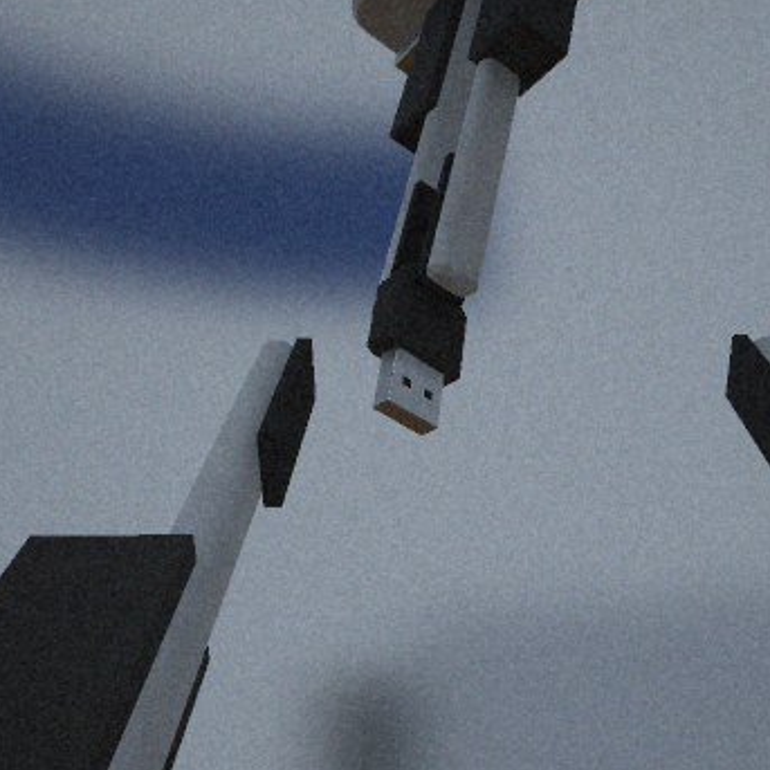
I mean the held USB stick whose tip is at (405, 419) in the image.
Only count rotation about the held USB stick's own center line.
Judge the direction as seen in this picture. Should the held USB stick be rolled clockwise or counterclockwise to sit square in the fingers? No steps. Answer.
Counterclockwise

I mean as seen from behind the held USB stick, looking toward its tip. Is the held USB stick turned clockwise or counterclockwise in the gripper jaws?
Counterclockwise
